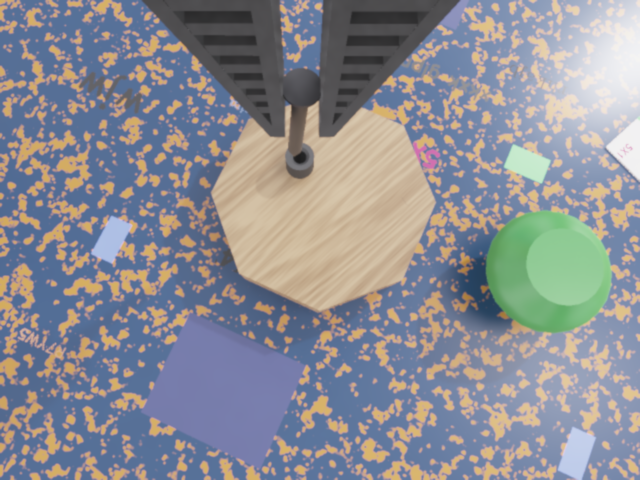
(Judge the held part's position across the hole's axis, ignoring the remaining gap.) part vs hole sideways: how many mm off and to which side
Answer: 1.9 mm, left

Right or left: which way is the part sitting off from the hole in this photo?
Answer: left

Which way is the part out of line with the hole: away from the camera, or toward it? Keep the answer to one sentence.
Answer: It is out of line toward the camera.

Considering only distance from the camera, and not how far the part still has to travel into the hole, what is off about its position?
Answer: It is too close to the camera

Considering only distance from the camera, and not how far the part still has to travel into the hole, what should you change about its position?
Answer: Move it farther from the camera

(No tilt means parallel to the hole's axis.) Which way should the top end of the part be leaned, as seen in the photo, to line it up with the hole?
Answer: Left
